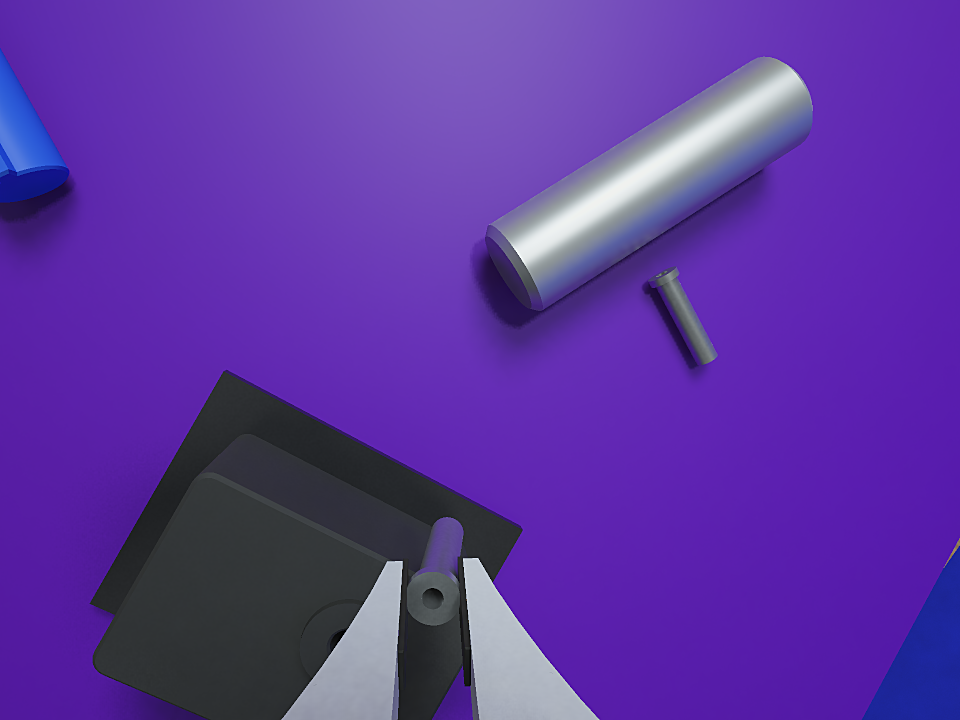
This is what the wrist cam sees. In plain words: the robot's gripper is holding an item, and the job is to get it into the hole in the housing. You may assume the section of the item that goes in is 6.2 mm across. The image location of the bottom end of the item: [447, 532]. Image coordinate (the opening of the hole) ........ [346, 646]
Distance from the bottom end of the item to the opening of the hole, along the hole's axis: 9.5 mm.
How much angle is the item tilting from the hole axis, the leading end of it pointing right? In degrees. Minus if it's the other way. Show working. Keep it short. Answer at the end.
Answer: Leading end at [447, 532]
20 mm back along its center line: [437, 577]
If it were straight, that would be at [460, 576]
The difference has a component of 22.5 px left
At about 6.24 px/mm, that's 22.5 / 6.24 = 3.6 mm
Its tail end leans asin(3.6 / 20) = 10° that way, so its leading end points right
Final answer: 10

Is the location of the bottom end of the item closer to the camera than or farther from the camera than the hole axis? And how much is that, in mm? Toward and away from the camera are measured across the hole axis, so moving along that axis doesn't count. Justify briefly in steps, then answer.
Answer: Leading end at [447, 532], hole at [346, 646]
Gap along the axis ≈ 9.5 mm
Pushed straight in, it lands at [442, 516]
Its miss has a component of 120.0 px closer to the camera
Scale that way ≈ 4.71 px/mm
Offset = 120.0 / 4.71 = 25.5 mm
Final answer: closer, 25.5 mm

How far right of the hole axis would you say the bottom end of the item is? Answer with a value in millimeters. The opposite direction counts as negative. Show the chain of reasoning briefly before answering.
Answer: Leading end at [447, 532], hole at [346, 646]
Gap along the axis ≈ 9.5 mm
Pushed straight in, it lands at [442, 516]
Its miss has a component of 103.3 px right
Scale that way ≈ 4.95 px/mm
Offset = 103.3 / 4.95 = 20.9 mm
Final answer: 20.9

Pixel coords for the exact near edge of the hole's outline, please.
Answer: [345, 631]

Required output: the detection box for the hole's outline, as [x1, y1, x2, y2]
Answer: [329, 631, 362, 662]

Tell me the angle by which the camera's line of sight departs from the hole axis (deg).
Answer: 29 degrees

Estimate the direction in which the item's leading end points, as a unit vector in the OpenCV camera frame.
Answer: [0.03, -0.09, 1.00]
